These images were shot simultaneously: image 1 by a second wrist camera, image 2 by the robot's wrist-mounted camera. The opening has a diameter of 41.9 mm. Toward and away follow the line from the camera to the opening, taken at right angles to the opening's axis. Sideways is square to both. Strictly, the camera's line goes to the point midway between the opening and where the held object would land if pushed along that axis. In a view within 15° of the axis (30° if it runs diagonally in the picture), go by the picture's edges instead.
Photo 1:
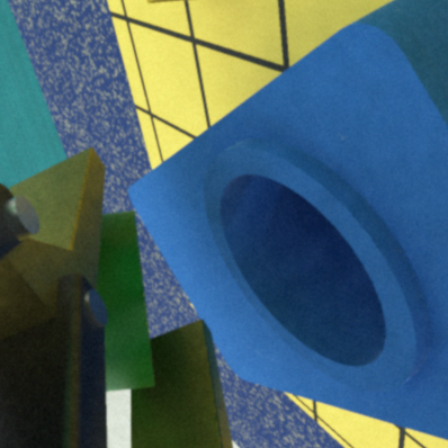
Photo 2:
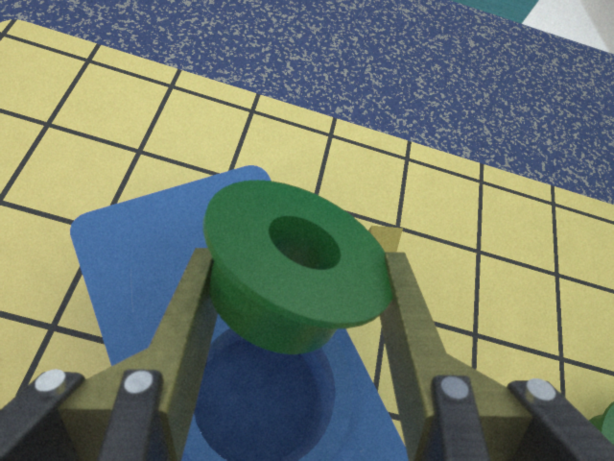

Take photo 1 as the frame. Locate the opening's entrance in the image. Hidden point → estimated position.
(291, 271)
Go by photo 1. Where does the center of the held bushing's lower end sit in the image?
(144, 296)
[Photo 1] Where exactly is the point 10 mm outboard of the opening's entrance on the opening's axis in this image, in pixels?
(252, 299)
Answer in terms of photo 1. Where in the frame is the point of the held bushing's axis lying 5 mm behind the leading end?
(121, 298)
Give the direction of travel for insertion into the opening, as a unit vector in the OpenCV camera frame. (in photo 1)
[0.82, -0.49, 0.30]
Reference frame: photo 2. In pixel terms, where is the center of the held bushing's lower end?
(275, 296)
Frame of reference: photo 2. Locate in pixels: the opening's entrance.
(265, 389)
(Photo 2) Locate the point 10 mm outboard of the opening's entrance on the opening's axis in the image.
(269, 385)
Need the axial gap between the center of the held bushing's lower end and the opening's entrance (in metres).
0.0225 m
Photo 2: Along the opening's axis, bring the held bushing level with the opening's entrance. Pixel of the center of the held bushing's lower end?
(265, 317)
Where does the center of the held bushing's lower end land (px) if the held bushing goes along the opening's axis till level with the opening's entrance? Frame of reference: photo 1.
(226, 242)
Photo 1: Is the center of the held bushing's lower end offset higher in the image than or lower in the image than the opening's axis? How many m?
Higher, 0.0123 m
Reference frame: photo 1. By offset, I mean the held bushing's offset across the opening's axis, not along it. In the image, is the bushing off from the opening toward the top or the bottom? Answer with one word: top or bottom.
top
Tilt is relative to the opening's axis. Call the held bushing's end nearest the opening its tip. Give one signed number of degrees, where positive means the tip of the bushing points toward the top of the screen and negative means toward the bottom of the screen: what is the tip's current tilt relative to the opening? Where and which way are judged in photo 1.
-27
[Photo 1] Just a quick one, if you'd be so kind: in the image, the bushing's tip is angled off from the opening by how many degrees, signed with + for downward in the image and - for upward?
+27°
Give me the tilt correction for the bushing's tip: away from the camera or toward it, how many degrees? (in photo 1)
Away from the camera, 13°
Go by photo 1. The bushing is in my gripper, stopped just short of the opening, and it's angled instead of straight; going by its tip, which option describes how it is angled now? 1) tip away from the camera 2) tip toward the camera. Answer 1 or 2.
2
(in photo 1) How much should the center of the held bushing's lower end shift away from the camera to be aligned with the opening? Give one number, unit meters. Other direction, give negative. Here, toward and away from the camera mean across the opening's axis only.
-0.0173
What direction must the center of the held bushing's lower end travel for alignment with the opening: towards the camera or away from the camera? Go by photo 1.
Towards
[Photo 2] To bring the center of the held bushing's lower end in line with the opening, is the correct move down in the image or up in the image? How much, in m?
Down, 0.0212 m
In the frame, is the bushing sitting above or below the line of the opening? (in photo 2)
Above
